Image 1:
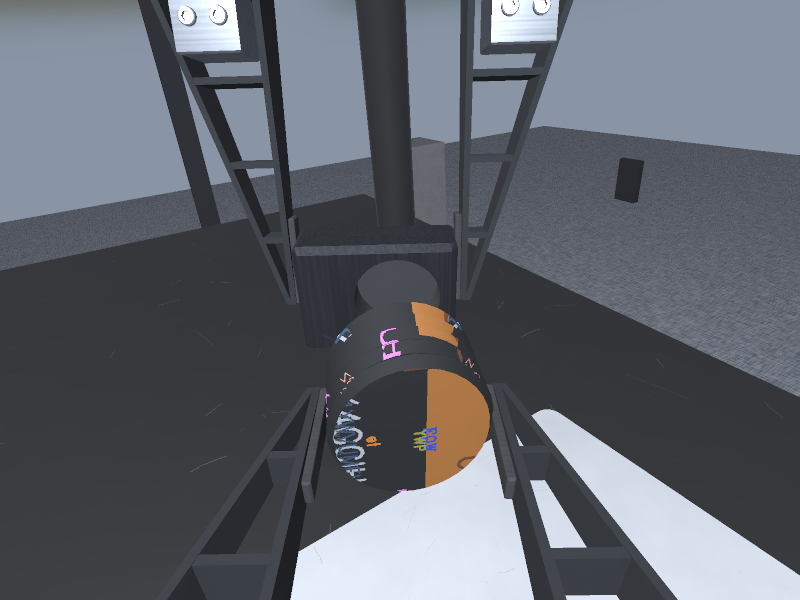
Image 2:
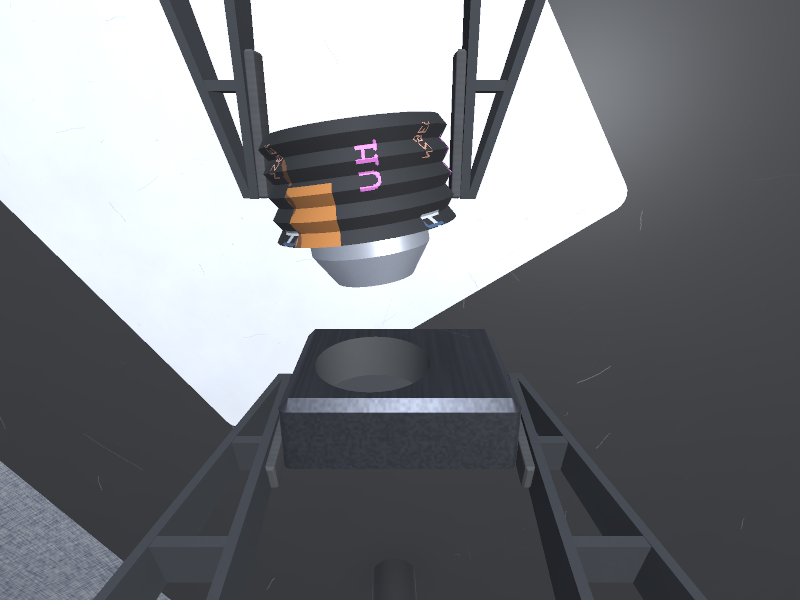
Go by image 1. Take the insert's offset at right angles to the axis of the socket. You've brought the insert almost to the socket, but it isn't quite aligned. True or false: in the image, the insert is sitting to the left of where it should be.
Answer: True
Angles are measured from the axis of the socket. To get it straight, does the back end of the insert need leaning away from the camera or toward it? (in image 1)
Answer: Toward the camera
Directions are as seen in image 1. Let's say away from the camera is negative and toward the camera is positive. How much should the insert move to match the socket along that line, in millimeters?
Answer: +2.8 mm
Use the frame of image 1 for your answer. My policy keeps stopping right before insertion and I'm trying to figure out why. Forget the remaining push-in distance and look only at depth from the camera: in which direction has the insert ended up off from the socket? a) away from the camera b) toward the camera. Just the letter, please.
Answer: a
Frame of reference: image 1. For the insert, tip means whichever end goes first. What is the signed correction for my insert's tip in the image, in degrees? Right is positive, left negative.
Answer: 8°
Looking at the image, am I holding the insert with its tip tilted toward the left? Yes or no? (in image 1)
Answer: Yes
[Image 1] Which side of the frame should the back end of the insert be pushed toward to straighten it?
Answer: Left
